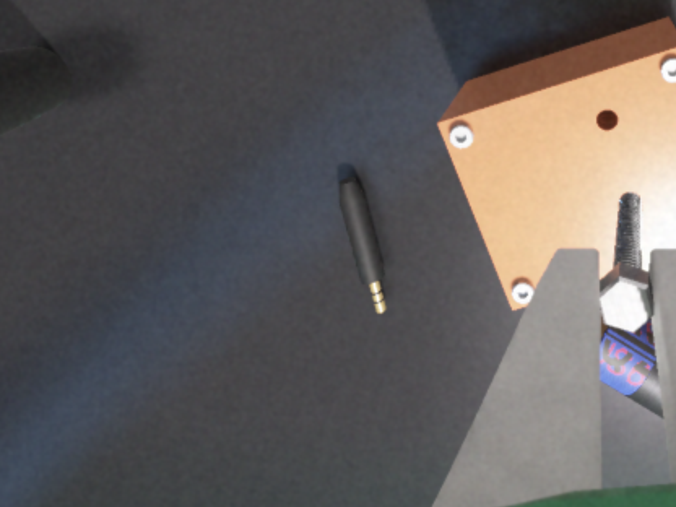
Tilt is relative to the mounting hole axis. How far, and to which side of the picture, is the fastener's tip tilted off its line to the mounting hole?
3.7° to the right
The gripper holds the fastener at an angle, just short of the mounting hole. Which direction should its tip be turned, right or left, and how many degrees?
Left, 3.7 degrees
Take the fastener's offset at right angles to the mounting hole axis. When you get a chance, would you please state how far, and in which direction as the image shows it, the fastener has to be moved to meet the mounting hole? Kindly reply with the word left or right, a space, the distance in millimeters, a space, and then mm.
left 3.9 mm
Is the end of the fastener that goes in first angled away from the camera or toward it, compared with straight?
away
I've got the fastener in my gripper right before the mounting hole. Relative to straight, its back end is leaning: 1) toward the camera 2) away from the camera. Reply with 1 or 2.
1
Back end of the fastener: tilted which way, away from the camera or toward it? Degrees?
Toward the camera, 5.3°
